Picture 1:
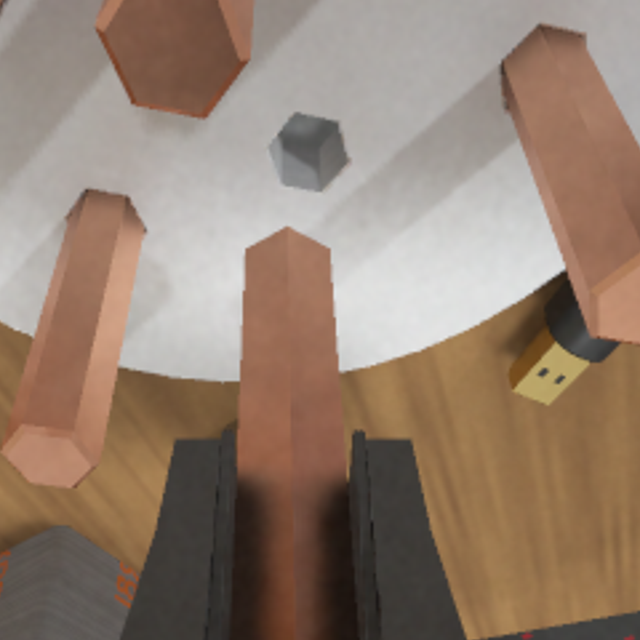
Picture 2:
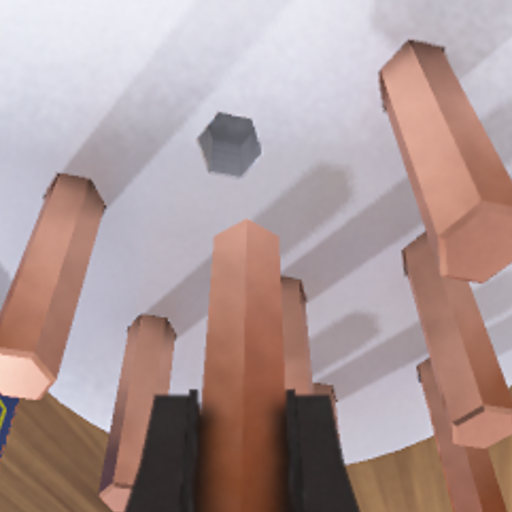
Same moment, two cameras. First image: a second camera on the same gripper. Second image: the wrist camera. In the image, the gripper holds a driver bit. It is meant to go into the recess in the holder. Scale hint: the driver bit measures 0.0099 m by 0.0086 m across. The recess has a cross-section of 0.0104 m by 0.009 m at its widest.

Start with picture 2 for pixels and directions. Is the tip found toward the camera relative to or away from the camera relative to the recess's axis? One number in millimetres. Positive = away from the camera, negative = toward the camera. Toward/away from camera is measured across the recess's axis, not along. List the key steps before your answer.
Picture 2: tip at (246, 250), recess at (230, 146)
Picture 1: tip at (287, 267), recess at (308, 155)
Let g be the gap along the axis, d the offset away from picture 2's camera, and s the offset to the right in picture 2
s ≈ 2.7 mm
In picture 2 it looks 12.1 mm out along the axis: 0.4 g + 0.91 d - 0.03 s = 12.1
In picture 1 it looks 10.1 mm out along the axis: 0.45 g - 0.89 d - 0.07 s = 10.1
Solving: g = 26.4 mm, d = 1.8 mm
Answer: +1.8
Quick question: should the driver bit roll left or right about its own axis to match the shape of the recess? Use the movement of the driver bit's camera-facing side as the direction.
Left
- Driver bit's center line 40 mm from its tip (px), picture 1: (293, 587)
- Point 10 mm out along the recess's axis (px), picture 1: (310, 198)
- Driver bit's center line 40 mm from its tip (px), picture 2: (242, 491)
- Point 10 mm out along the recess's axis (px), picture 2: (229, 177)
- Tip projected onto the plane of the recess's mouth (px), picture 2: (246, 158)
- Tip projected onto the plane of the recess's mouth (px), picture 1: (287, 141)
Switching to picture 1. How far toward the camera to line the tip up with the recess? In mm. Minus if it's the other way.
-1.8
